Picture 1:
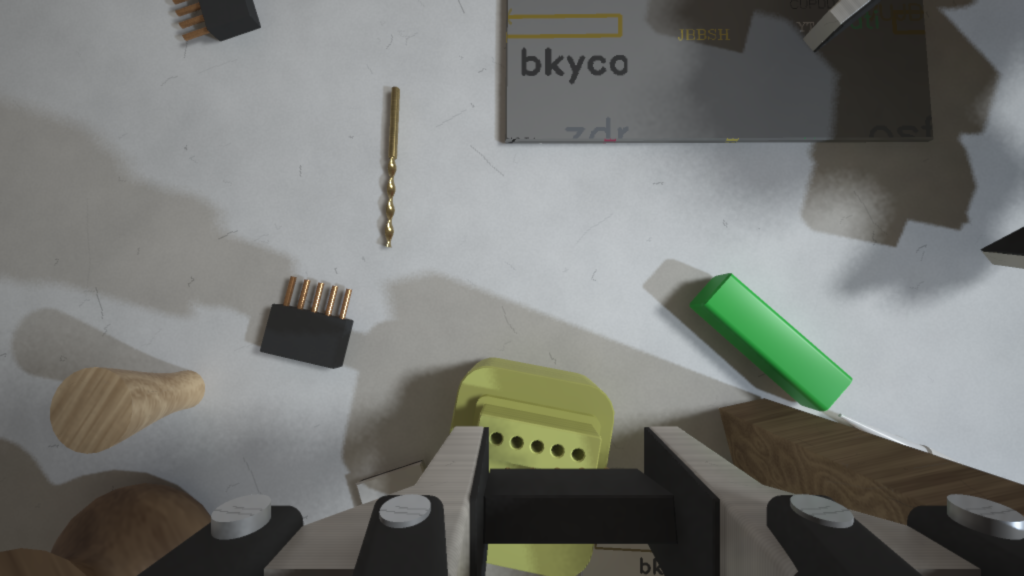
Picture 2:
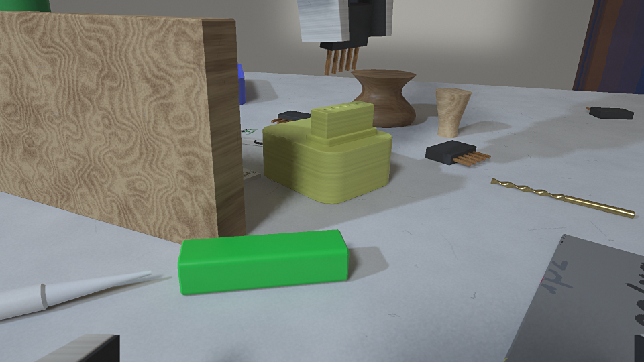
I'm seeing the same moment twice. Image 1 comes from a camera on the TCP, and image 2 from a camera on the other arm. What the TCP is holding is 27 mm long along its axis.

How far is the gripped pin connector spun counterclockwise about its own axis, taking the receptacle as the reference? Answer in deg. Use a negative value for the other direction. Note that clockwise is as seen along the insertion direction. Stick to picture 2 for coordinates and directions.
11
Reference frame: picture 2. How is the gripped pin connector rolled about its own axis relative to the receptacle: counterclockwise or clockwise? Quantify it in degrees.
Counterclockwise, 11°
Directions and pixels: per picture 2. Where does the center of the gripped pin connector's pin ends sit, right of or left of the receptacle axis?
Left
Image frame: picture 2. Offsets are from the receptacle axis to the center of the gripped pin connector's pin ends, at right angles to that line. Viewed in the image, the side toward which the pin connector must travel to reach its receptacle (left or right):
Right
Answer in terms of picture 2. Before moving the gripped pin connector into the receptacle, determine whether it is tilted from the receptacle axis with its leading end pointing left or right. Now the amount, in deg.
Left, 7°
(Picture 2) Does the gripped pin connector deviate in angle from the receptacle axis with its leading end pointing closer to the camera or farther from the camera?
Farther
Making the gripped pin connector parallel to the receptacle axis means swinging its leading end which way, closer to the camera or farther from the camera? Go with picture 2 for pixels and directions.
Closer
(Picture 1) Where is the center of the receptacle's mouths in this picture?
[536, 446]
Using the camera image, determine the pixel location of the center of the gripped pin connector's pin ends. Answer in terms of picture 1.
[557, 472]
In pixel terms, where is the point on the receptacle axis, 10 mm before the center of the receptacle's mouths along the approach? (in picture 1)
[538, 462]
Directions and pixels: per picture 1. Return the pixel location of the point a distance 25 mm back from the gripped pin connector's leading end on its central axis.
[577, 514]
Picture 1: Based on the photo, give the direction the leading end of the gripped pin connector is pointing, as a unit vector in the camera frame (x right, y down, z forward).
[0.00, 0.23, 0.97]
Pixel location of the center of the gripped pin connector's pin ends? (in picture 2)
[340, 71]
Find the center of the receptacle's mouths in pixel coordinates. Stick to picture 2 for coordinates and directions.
[343, 106]
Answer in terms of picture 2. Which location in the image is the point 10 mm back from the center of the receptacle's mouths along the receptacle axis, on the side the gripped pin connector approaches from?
[344, 83]
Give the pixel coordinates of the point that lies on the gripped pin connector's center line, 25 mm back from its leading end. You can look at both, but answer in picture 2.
[350, 9]
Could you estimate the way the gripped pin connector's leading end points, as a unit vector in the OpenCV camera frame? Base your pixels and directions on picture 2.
[-0.13, 0.87, 0.48]
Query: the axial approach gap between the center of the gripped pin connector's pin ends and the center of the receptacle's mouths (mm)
15 mm
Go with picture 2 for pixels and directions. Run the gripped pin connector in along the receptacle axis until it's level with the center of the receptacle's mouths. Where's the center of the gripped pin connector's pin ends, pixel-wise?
[339, 107]
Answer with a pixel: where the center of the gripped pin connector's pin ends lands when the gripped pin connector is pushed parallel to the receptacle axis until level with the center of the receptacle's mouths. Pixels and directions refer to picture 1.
[551, 447]
